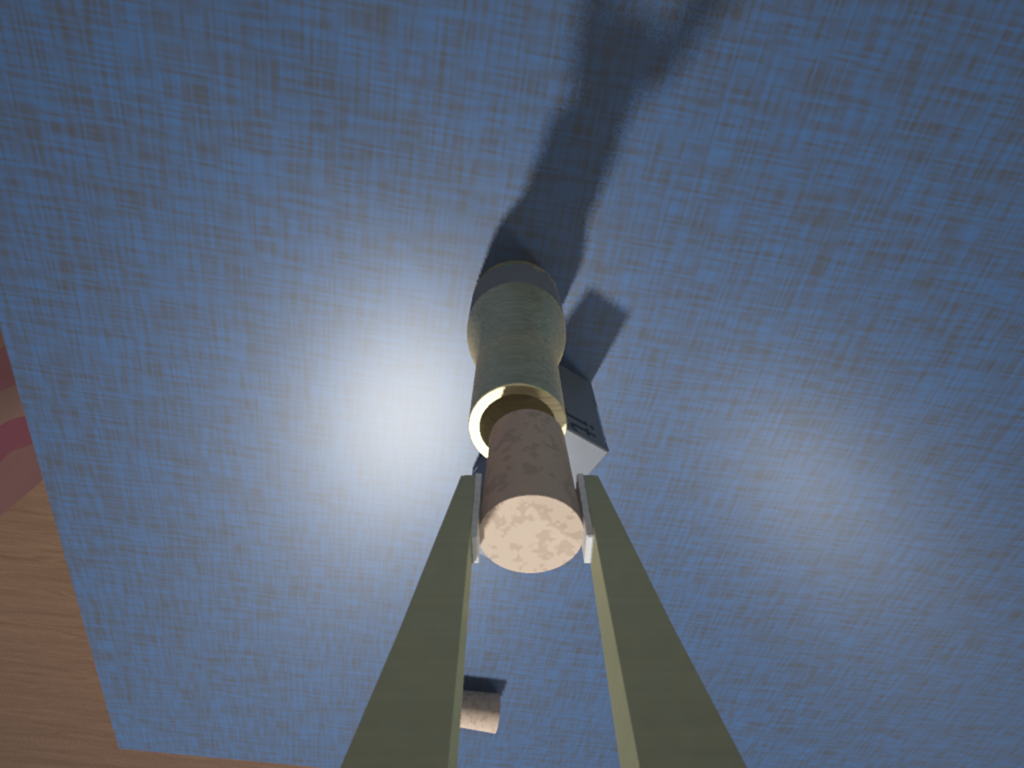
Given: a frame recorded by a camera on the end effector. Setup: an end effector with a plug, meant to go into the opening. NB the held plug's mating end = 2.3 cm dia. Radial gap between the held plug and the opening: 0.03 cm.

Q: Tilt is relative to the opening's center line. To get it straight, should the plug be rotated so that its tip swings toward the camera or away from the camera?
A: Away from the camera
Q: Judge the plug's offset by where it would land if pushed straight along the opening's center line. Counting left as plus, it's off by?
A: -2.7 mm
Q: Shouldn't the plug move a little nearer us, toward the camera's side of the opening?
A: No
